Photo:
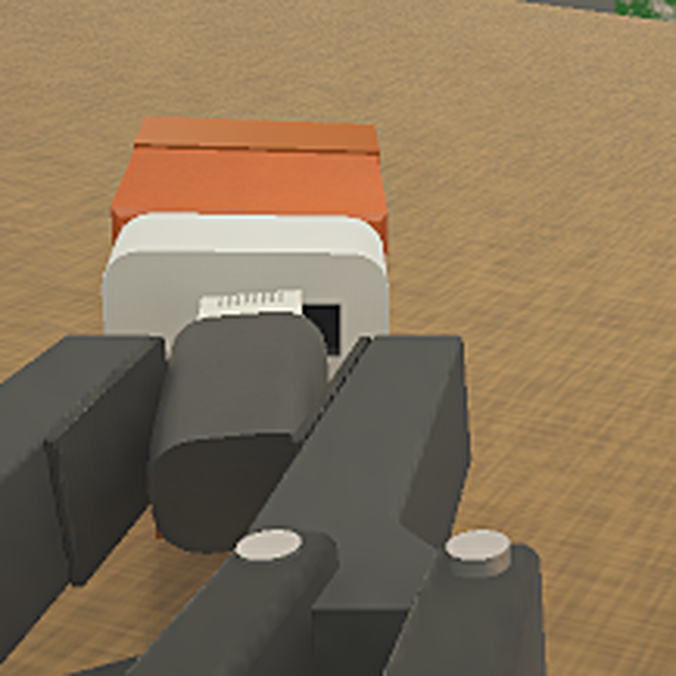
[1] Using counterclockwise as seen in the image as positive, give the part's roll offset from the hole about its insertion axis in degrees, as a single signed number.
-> 5
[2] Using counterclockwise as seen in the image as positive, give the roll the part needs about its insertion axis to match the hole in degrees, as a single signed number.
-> -5
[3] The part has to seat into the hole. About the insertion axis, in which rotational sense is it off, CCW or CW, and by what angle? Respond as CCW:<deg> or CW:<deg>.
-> CCW:5
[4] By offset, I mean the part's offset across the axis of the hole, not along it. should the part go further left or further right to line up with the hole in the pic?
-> further right
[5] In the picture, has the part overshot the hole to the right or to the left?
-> It has overshot to the left.
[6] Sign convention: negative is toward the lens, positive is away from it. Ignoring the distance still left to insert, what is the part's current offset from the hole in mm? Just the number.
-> -3.4
